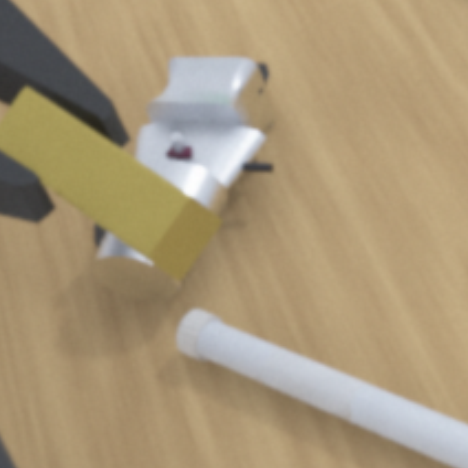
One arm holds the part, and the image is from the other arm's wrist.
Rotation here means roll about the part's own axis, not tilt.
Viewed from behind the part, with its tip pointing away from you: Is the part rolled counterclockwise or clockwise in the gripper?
clockwise
